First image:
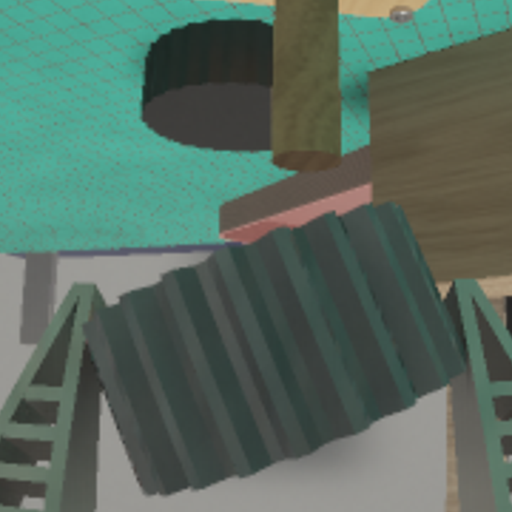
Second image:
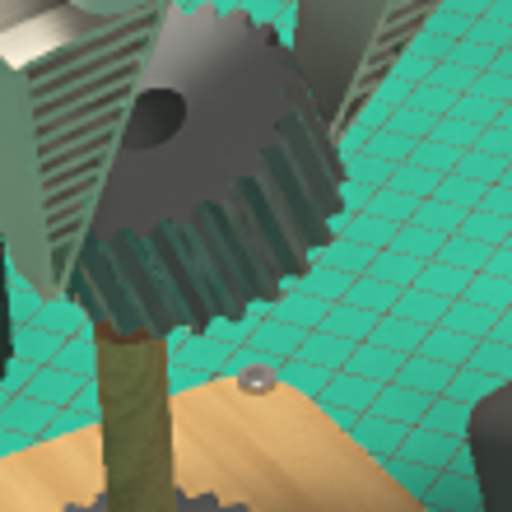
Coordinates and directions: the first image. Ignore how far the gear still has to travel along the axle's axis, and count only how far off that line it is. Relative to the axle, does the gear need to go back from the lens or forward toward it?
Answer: Back from the lens, 7 mm.

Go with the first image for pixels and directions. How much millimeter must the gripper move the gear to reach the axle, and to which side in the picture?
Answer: 8 mm to the right

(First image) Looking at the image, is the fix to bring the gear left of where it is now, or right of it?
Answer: The fix is to bring it right.

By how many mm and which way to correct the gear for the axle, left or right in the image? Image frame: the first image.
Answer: 8 mm right

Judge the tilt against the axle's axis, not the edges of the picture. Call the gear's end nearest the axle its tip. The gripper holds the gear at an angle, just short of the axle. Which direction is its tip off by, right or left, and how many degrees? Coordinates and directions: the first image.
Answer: Left, 23 degrees

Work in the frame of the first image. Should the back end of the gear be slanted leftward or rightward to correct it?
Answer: It should be slanted leftward.
